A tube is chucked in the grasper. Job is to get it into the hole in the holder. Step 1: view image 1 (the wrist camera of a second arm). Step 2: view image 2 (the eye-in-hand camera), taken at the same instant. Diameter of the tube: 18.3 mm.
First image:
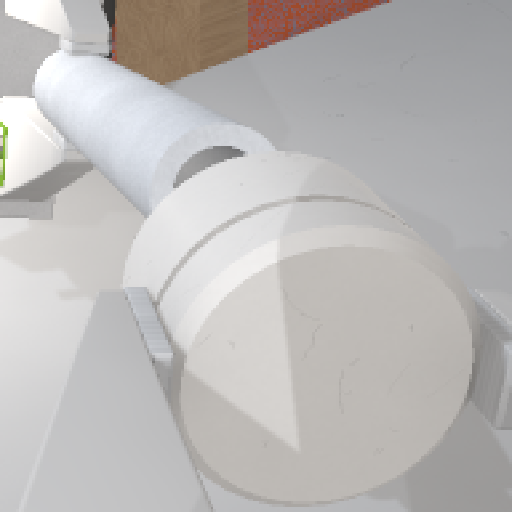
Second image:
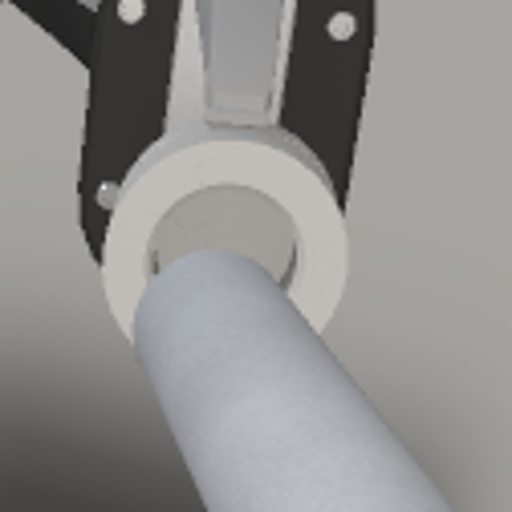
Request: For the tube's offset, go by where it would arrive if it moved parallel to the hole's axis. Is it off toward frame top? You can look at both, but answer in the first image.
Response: Yes
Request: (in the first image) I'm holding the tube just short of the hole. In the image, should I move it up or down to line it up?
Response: down
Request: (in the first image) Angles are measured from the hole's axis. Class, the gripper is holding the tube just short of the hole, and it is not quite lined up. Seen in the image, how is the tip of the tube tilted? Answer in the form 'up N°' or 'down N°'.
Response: up 9.2°
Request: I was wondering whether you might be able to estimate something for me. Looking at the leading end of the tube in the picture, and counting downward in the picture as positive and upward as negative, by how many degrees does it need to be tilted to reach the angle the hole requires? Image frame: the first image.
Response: +9.2°
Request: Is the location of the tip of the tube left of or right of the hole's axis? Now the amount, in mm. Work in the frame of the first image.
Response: 2 mm right
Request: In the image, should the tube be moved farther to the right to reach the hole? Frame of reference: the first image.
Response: No
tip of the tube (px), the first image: (218, 191)
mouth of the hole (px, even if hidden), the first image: (259, 282)
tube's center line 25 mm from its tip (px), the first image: (176, 161)
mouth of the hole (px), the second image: (223, 263)
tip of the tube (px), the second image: (209, 325)
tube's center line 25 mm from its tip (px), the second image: (245, 384)
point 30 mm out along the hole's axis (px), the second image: (223, 316)
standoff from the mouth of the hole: 27 mm
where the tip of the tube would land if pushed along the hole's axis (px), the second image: (211, 276)
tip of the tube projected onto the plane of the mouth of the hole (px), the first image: (276, 271)
